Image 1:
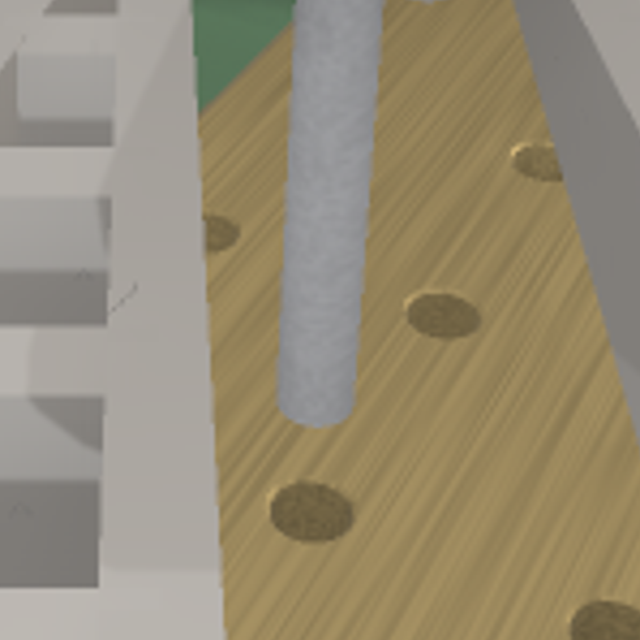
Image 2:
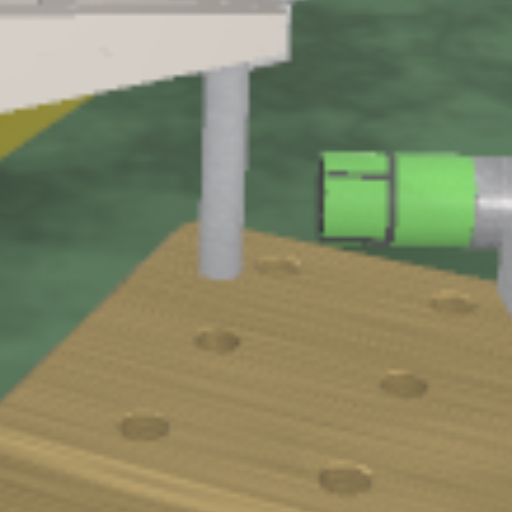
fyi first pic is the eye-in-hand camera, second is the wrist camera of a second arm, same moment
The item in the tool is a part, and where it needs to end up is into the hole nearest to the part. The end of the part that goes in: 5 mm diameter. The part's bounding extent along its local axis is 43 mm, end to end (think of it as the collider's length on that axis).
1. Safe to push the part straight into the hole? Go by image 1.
Yes. It's lined up and straight, so push it straight in.
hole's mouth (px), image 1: x=311, y=508
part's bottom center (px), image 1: x=314, y=400
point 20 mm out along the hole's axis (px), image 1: x=325, y=265
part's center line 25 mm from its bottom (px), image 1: x=335, y=64
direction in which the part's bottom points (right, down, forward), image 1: [0.00, 0.88, 0.47]
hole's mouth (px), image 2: x=217, y=339
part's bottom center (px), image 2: x=219, y=269
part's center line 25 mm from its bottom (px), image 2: x=227, y=68
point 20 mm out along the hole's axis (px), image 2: x=223, y=186
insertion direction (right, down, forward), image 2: [-0.02, 0.93, 0.36]
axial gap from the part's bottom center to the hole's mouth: 9 mm
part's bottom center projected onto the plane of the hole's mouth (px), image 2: x=217, y=338
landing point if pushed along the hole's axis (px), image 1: x=308, y=508
